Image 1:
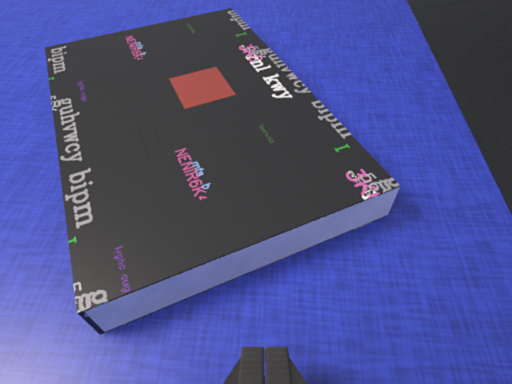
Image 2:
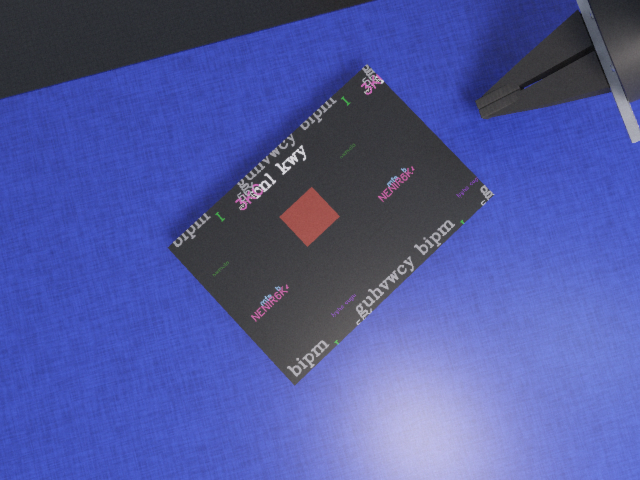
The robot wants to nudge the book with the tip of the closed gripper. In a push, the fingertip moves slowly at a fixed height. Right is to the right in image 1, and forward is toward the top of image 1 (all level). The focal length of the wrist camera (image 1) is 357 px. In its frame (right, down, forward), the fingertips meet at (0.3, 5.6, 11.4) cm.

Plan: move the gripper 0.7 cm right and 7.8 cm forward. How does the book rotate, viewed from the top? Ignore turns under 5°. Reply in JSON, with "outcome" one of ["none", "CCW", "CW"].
{"outcome": "CCW"}
